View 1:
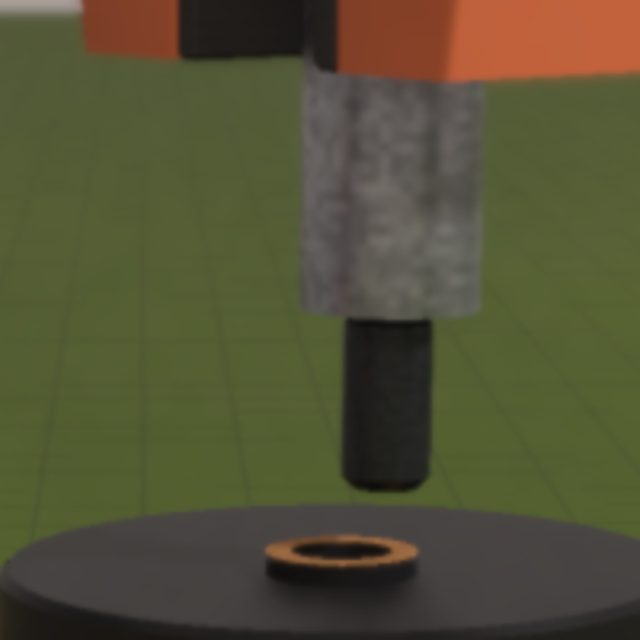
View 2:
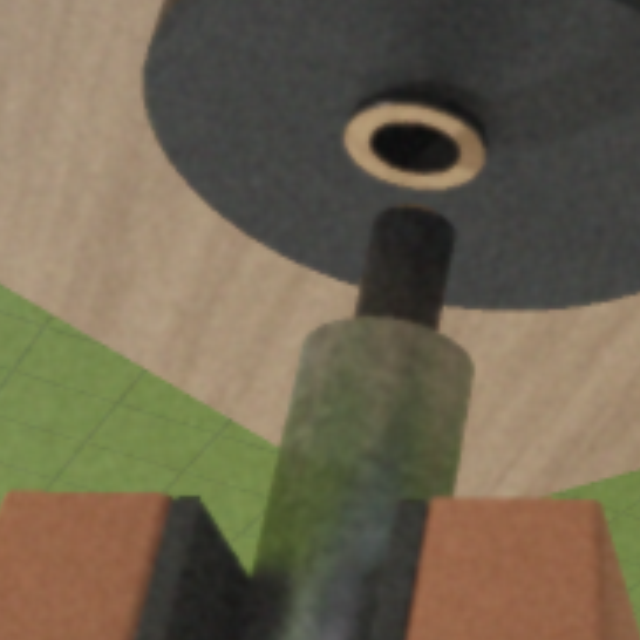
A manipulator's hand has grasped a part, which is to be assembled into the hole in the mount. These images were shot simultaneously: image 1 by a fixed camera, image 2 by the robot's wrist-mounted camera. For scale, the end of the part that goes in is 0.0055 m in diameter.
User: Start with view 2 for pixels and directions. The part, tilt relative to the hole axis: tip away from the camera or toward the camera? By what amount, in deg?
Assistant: Toward, 1°
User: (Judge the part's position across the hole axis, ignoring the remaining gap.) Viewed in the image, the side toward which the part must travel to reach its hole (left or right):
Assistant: Left
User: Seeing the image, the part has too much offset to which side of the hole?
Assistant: The right
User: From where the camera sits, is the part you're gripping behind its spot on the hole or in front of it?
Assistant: Behind
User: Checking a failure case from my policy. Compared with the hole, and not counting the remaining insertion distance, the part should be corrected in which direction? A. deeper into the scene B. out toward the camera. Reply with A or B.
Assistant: B
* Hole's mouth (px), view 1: (341, 551)
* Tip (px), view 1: (385, 488)
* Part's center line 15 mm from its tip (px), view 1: (390, 243)
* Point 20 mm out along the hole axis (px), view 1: (345, 221)
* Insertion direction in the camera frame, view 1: [-0.02, 0.99, 0.11]
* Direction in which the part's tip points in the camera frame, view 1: [-0.03, 0.99, 0.10]
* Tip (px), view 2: (416, 219)
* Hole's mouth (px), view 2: (415, 147)
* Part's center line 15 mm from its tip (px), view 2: (378, 416)
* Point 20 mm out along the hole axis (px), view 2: (361, 409)
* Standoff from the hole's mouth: 3.5 mm
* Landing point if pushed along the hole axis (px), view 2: (424, 177)
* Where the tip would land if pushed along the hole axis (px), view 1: (384, 544)
